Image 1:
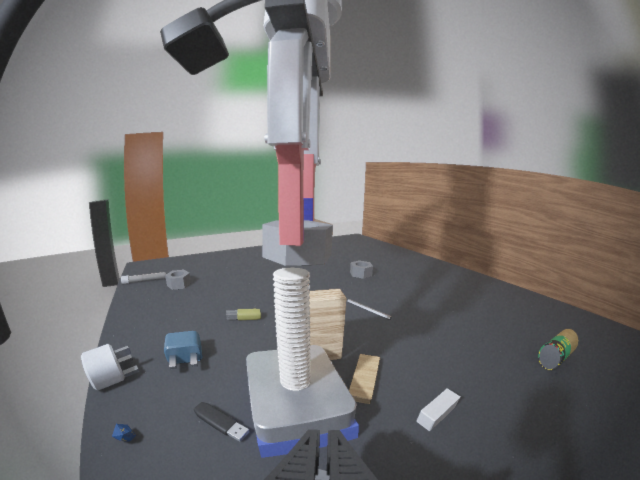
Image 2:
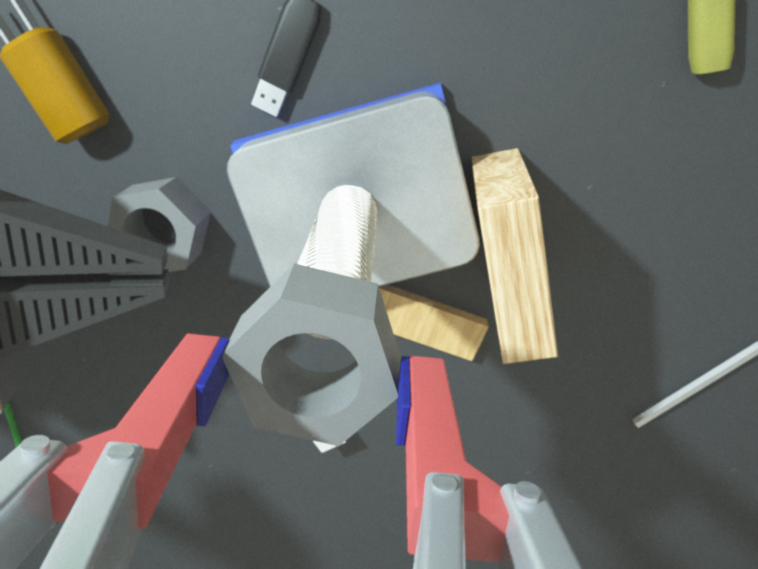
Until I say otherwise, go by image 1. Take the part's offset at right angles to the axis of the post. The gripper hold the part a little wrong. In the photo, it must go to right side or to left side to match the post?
Left side

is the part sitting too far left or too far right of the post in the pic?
too far right

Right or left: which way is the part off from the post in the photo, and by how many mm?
Right, 4.2 mm

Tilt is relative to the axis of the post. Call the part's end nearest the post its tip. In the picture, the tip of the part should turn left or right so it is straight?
right

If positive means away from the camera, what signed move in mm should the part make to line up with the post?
+0.8 mm
